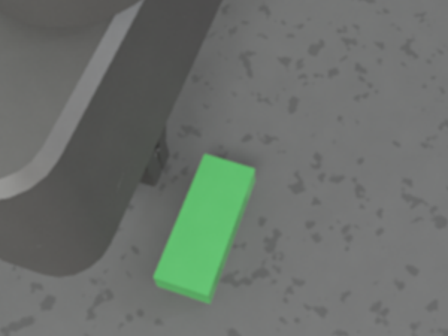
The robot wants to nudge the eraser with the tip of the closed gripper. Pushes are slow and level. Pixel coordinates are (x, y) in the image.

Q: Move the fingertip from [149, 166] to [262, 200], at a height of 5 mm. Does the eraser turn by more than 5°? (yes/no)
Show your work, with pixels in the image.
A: In the image, it goes mostly right.
The center of mass is at [207, 226].
The push's line passes above the center of mass.
Pushing right, above the center of mass, turns it clockwise.
Answer: yes
